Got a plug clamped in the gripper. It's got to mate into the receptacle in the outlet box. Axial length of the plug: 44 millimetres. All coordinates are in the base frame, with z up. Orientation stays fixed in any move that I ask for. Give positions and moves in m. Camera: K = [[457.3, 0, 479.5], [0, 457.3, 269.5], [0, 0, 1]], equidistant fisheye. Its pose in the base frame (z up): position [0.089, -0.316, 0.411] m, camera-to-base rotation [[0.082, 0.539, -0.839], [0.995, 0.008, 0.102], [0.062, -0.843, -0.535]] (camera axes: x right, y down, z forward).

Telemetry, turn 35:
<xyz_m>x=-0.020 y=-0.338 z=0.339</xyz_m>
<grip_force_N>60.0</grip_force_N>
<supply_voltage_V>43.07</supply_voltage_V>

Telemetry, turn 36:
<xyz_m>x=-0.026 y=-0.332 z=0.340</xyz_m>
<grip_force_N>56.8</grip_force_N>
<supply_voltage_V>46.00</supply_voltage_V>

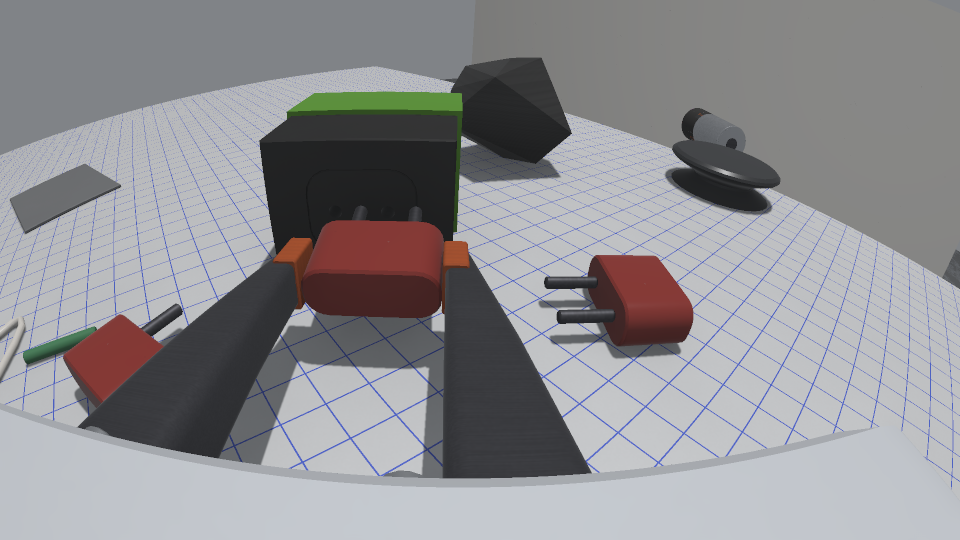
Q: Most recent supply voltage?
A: 46.00 V
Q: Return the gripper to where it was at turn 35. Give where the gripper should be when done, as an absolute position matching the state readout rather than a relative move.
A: x=-0.020 y=-0.338 z=0.339
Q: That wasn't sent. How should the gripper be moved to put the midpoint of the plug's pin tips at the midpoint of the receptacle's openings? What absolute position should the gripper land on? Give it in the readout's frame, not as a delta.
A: x=-0.028 y=-0.342 z=0.338
